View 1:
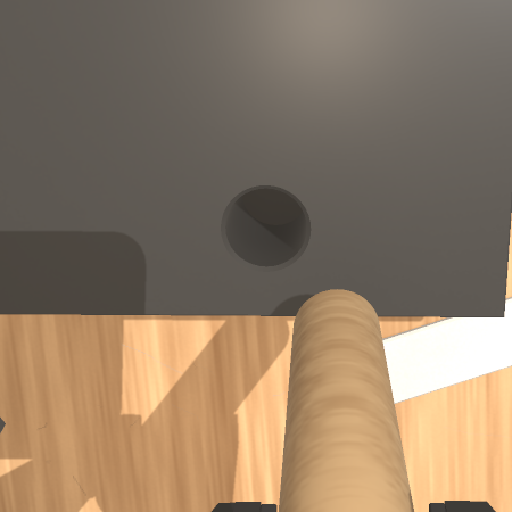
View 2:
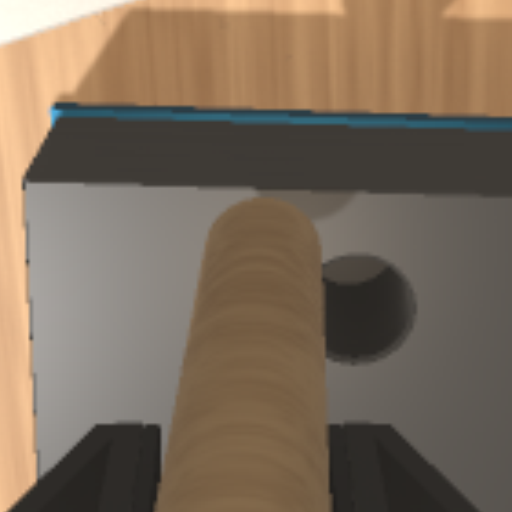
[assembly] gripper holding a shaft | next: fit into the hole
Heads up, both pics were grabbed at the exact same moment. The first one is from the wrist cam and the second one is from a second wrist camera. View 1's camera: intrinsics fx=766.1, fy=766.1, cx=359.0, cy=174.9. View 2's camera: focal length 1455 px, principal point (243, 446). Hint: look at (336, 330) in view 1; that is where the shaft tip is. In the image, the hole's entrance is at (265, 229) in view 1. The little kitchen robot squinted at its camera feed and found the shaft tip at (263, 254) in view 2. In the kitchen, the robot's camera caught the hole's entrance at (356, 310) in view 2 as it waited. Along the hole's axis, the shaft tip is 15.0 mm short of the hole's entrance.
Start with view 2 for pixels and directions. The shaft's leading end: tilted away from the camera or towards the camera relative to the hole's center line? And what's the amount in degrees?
1 degree away
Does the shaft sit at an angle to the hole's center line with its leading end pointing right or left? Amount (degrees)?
0 degrees
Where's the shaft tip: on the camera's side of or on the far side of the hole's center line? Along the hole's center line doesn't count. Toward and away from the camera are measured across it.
camera's side
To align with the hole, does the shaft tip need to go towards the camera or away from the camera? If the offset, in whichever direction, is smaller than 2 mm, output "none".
away
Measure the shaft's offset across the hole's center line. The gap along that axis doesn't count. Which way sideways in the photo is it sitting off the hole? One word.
left
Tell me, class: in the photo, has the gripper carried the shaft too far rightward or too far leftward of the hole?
It has carried it too far leftward.
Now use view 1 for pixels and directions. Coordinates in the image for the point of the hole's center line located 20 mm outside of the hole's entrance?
(256, 264)
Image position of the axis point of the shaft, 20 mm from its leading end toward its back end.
(339, 389)
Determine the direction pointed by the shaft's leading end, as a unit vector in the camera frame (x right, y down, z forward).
[-0.05, -0.22, 0.97]
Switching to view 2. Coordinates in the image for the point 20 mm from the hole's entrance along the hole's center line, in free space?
(362, 371)
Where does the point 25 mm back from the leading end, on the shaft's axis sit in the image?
(257, 330)
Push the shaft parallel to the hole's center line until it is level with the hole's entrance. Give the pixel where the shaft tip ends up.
(265, 215)
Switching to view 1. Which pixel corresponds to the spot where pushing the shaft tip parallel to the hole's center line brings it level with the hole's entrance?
(335, 297)
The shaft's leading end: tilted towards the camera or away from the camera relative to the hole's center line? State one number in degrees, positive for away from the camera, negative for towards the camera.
-1
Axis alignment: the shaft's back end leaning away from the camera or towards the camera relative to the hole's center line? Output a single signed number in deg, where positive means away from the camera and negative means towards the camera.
+1
